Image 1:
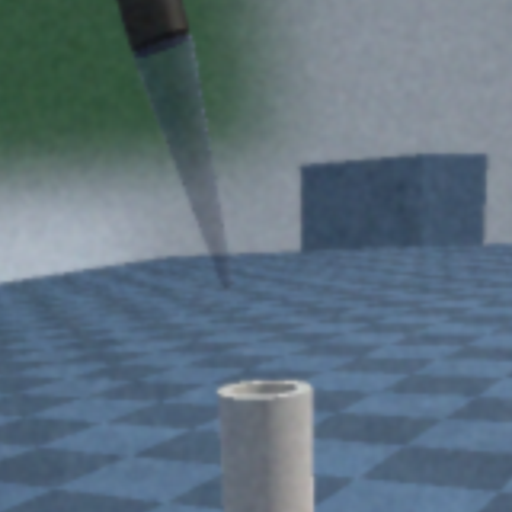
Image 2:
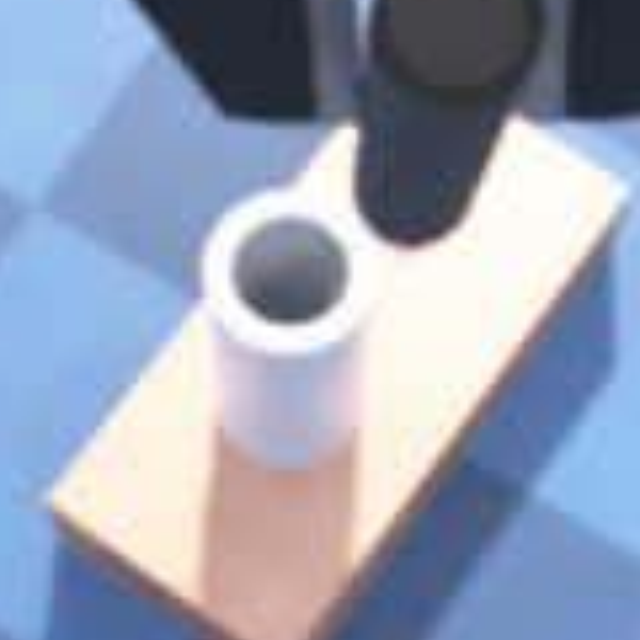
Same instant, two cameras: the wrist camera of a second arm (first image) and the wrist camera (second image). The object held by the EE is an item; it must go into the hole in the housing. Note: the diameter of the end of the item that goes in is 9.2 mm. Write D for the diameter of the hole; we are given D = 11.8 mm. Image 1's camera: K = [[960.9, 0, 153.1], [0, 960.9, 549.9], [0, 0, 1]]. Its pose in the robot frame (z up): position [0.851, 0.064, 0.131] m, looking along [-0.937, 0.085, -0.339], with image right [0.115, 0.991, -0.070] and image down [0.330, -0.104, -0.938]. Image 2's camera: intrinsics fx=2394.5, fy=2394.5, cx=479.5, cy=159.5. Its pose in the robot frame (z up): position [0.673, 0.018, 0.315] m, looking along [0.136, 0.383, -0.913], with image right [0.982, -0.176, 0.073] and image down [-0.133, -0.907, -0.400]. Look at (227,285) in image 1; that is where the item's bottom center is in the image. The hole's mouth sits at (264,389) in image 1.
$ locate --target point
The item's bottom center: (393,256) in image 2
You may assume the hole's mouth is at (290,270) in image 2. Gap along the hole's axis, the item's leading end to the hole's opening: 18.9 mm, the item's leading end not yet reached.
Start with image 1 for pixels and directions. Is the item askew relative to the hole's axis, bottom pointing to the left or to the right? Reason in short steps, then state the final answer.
Bottom at (227,285)
30 mm back along its center line: (173,89)
If it were straight, that would be at (219,79)
The difference has a component of 45.8 px to the left
At about 6.64 px/mm, that's 45.8 / 6.64 = 6.9 mm
Its tail end leans asin(6.9 / 30) = 13° that way, so its bottom points to the right
So: right
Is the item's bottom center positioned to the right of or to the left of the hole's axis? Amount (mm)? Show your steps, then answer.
Bottom at (227,285), hole at (264,389)
Gap along the axis ≈ 18.9 mm
Pushed straight in, it lands at (232,401)
Its miss has a component of 31.8 px to the left
Scale that way ≈ 5.85 px/mm
Offset = 31.8 / 5.85 = 5.4 mm
So: left, 5.4 mm
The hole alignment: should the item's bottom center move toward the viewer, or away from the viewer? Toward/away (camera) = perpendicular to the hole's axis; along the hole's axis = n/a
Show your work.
Image 1: bottom at (227,285), hole at (264,389)
Image 2: bottom at (393,256), hole at (290,270)
Let g be the gap along the axis, d the offset away from image 1's camera, and s the offset to the right in image 1
s ≈ -5.4 mm
In image 1 it looks 16.8 mm out along the axis: 0.98 g + 0.19 d = 16.8
In image 2 it looks 9.1 mm across the axis (right is positive): -1.0 d + 0.05 s = 9.1
Solving: g = 19.0 mm, d = -9.4 mm
So: away
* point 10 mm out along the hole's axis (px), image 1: (262,331)
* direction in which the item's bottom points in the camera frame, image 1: [0.30, 0.90, 0.31]
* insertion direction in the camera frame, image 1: [0.07, 0.94, 0.34]
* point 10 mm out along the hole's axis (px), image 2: (290,231)
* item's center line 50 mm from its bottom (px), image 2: (421,153)
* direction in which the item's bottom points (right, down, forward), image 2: [-0.07, 0.18, 0.98]
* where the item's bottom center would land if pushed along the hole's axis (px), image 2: (385,328)
